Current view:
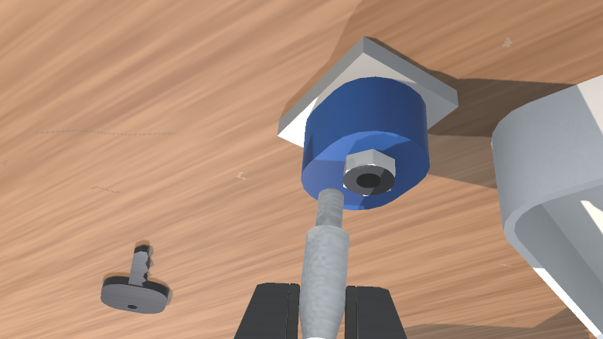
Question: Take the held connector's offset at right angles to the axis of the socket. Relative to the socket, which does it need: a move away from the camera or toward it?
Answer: away

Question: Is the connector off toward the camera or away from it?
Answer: toward

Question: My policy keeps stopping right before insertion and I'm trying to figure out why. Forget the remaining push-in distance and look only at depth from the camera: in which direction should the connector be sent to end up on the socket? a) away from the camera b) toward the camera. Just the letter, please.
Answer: a

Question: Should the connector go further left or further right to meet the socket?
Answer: right

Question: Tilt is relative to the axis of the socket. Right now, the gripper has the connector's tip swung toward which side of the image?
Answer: Right

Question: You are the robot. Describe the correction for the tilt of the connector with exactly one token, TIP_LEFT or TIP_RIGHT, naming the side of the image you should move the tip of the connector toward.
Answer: TIP_LEFT
